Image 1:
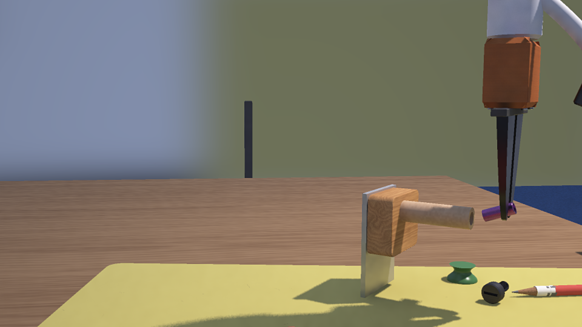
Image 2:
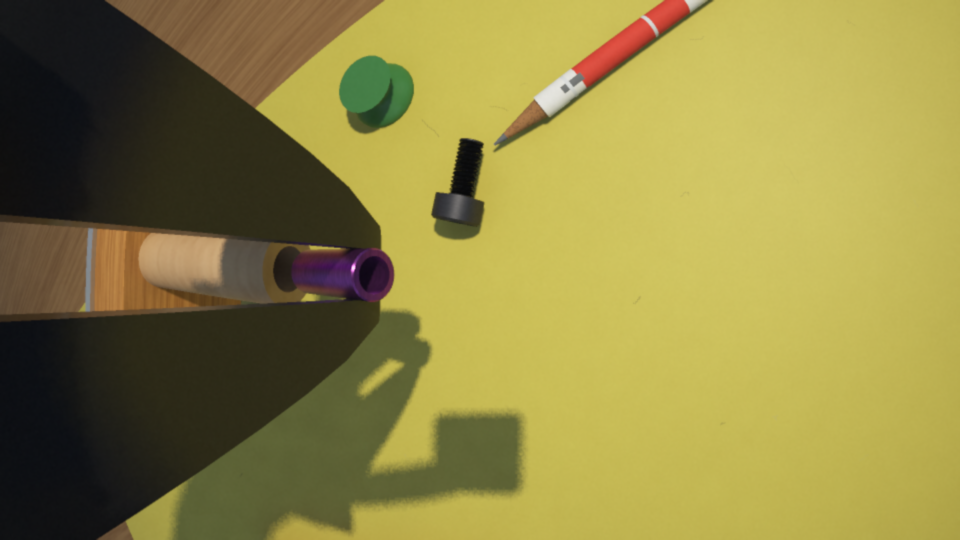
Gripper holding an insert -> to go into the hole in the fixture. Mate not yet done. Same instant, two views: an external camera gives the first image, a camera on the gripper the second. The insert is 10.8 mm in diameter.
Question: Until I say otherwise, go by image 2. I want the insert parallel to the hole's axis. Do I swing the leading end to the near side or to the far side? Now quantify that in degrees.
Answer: 21° to the near side

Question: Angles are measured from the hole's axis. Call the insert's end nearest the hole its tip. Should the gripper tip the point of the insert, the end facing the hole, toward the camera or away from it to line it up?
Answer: Toward the camera

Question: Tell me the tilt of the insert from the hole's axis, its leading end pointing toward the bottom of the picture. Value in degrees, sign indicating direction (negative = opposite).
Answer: 1

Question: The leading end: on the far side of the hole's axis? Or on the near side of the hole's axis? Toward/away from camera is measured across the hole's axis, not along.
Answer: near side

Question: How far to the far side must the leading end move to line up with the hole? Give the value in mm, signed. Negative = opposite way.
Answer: 3.7

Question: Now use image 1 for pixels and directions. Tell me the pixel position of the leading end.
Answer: (484, 215)

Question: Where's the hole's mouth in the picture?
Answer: (471, 218)

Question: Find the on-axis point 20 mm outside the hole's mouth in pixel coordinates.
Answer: (494, 221)

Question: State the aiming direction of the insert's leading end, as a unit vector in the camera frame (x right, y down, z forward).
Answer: [-0.81, 0.29, 0.52]

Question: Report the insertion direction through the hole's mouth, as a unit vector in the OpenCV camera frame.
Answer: [-0.84, -0.07, 0.53]

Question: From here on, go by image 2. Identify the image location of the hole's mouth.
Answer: (289, 269)

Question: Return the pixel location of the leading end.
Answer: (310, 271)

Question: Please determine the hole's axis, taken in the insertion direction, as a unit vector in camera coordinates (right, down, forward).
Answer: [-0.93, -0.06, 0.36]

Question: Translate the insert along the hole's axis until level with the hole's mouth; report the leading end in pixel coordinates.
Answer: (279, 268)

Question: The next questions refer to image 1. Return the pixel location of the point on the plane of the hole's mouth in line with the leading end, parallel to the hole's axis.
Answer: (471, 214)

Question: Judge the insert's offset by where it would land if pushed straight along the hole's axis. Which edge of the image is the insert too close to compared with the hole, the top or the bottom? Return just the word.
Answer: top

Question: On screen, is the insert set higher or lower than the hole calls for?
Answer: higher

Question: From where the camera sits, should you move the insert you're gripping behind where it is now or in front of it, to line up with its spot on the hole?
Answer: Behind

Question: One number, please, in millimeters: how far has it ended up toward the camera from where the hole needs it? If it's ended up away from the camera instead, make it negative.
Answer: +0.7 mm
